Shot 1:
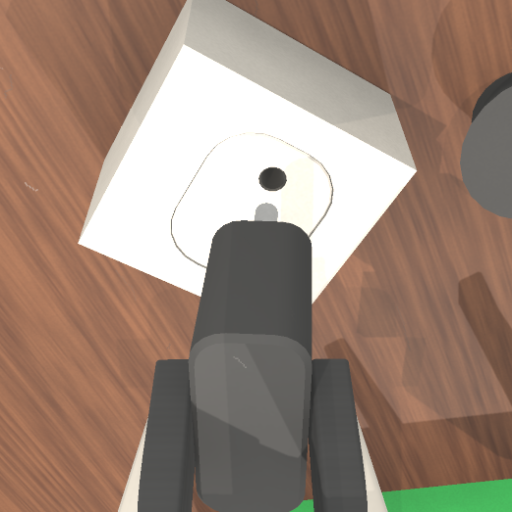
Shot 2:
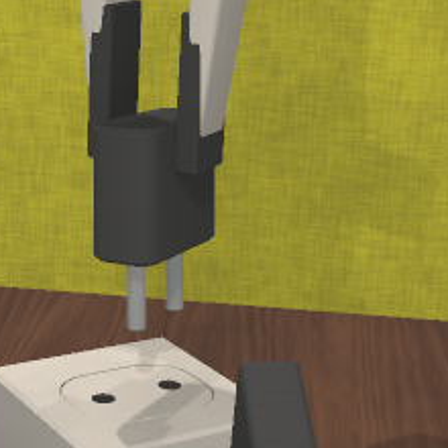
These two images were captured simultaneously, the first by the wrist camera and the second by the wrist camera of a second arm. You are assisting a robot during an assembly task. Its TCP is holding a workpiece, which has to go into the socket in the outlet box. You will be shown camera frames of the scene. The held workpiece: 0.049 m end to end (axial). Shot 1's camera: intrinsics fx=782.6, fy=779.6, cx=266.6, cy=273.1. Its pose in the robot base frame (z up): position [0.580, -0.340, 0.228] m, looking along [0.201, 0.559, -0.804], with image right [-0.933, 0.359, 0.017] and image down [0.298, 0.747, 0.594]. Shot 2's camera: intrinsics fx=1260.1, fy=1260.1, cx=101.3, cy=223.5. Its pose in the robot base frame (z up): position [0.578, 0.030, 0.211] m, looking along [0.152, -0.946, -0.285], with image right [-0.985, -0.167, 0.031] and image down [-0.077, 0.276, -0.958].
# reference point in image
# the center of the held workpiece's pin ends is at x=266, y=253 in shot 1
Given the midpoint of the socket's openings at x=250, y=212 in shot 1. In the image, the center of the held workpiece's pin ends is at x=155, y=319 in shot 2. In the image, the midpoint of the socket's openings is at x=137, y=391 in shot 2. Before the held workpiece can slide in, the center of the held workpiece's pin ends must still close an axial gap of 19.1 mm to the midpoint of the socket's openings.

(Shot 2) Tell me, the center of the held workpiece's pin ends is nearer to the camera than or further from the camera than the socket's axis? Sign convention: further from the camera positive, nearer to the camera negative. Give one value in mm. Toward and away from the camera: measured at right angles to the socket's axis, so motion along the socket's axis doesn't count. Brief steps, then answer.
Shot 2: tip at x=155, y=319, socket at x=137, y=391
Shot 1: tip at x=266, y=253, socket at x=250, y=212
Let g be the gap along the axis, d the offset away from shot 2's camera, and s the offset to the right in shot 2
s ≈ 3.8 mm
In shot 2 it looks 17.7 mm out along the axis: 0.91 g + 0.41 d = 17.7
In shot 1 it looks 8.1 mm out along the axis: 0.53 g - 0.75 d - 0.4 s = 8.1
Solving: g = 19.1 mm, d = 0.7 mm
Final answer: 0.7
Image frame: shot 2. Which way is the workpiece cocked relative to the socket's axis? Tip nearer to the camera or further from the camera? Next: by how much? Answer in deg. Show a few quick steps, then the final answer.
Tip at x=155, y=319
30 mm back along its center line: x=156, y=198
If it were straight, that would be at x=161, y=200
The difference has a component of 2.1 px further from the camera
At about 1.12 px/mm, that's 2.1 / 1.12 = 1.9 mm
Its tail end leans asin(1.9 / 30) = 4° that way, so its tip points nearer to the camera
Final answer: nearer, 4 degrees
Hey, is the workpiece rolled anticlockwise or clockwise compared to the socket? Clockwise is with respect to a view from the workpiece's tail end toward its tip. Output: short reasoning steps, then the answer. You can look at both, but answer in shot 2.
Across its tip, its midline runs from x=148, y=317 to x=163, y=320
Matched to the socket, that would run from x=151, y=316 to x=160, y=321
So it's rolled about 30° anticlockwise
Final answer: anticlockwise
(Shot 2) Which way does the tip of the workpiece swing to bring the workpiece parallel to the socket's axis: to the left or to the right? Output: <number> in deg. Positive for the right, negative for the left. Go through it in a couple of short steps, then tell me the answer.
Tip at x=155, y=319
30 mm back along its center line: x=156, y=198
If it were straight, that would be at x=161, y=200
The difference has a component of 5.1 px to the left
At about 4.22 px/mm, that's 5.1 / 4.22 = 1.2 mm
Its tail end leans asin(1.2 / 30) = 2° that way, so its tip points to the right
Final answer: -2
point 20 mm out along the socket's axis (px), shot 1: x=250, y=265
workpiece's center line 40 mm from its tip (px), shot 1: x=253, y=392
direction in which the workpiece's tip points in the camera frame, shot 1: [0.05, -0.56, 0.82]
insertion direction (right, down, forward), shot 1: [-0.02, -0.59, 0.80]
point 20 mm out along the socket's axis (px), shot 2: x=140, y=315
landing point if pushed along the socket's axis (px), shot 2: x=152, y=391
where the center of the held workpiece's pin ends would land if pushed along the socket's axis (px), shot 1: x=264, y=203
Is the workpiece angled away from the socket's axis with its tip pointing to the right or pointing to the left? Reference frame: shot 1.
right
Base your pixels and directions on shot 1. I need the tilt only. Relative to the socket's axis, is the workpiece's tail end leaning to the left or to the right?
left
